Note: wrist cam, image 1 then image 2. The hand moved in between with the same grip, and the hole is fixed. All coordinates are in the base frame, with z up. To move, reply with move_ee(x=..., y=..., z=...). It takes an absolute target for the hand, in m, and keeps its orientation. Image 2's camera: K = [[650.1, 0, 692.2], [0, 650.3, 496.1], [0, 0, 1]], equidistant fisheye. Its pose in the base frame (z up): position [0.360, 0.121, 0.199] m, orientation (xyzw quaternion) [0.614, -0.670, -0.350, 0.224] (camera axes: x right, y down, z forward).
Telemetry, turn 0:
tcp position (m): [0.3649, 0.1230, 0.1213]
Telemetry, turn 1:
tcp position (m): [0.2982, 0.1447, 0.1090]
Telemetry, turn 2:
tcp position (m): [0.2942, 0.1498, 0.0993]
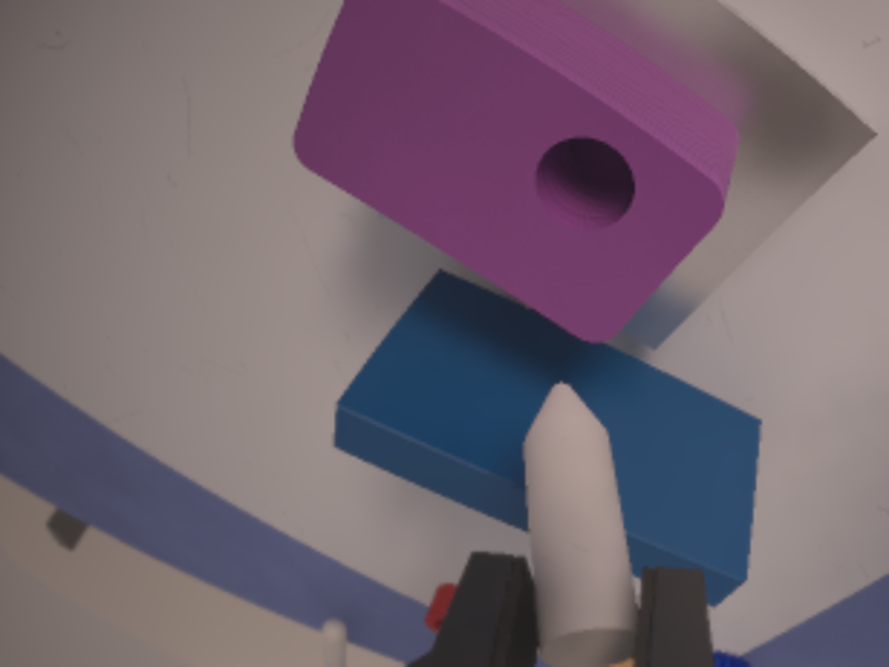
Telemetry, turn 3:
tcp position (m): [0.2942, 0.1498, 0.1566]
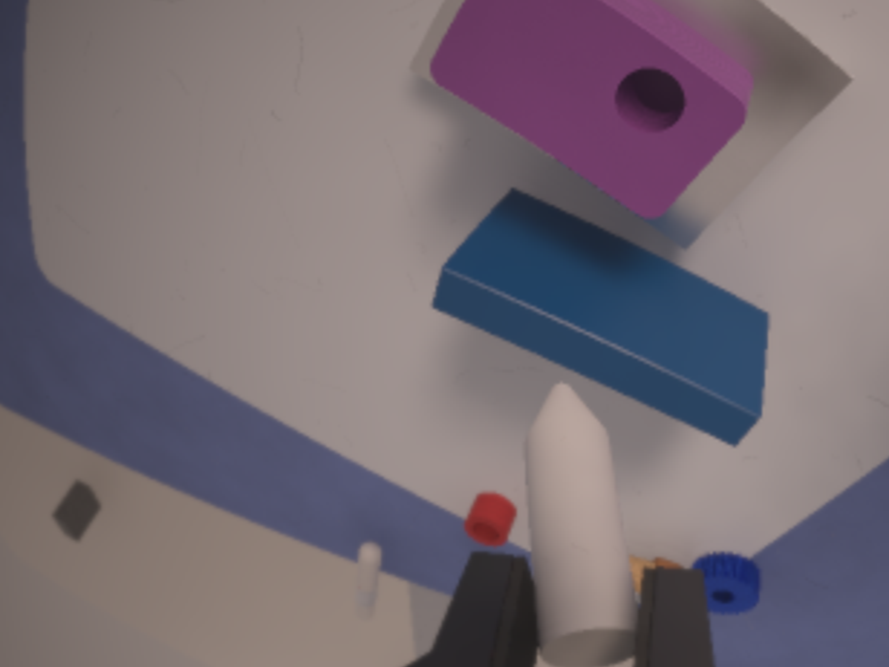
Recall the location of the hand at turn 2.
[0.2942, 0.1498, 0.0993]
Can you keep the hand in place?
move_ee(x=0.2942, y=0.1498, z=0.1566)
